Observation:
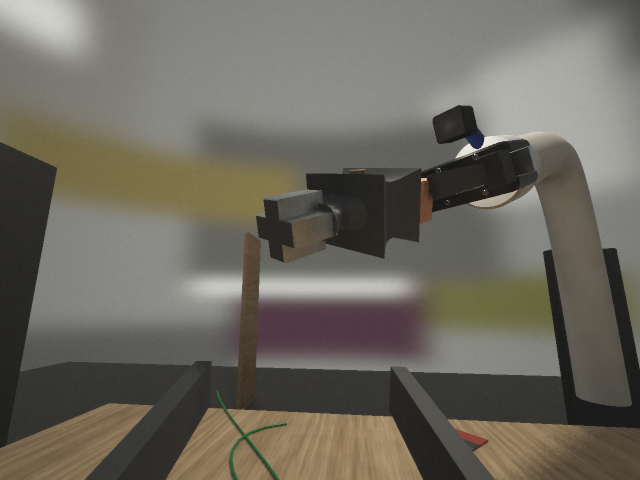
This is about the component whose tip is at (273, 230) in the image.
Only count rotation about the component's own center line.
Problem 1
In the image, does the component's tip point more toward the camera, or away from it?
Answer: toward
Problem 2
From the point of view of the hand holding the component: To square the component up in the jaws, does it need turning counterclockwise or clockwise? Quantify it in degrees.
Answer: clockwise, 19.5 degrees
